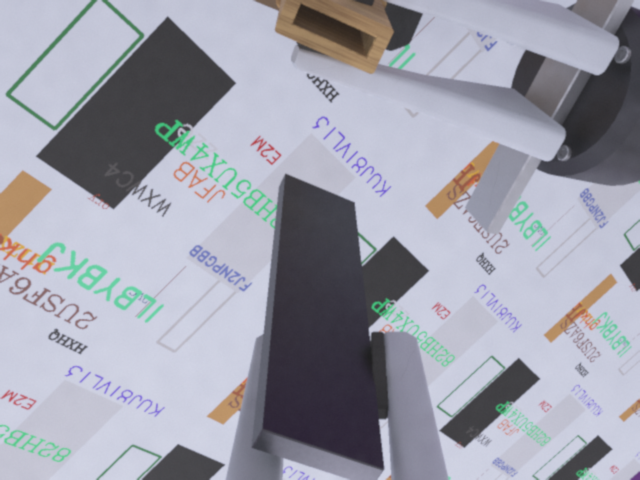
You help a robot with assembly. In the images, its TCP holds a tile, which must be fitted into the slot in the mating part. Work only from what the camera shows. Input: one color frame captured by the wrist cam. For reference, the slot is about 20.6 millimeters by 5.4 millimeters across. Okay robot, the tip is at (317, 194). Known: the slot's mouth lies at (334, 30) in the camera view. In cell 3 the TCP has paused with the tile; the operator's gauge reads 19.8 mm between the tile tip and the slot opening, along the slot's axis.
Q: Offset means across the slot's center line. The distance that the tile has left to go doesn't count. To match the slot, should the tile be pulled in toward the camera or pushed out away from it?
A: Pulled in

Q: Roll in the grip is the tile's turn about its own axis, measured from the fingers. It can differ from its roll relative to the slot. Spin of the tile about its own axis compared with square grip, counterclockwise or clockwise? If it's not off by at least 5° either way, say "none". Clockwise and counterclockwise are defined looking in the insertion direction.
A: clockwise

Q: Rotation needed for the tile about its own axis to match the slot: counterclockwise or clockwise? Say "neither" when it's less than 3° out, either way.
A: neither

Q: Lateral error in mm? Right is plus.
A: -5.9 mm

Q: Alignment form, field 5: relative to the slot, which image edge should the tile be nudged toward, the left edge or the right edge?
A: Right edge
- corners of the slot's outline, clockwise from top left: (300, 3), (375, 37), (366, 57), (292, 24)
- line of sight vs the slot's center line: 13°
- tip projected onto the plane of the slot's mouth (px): (316, 163)
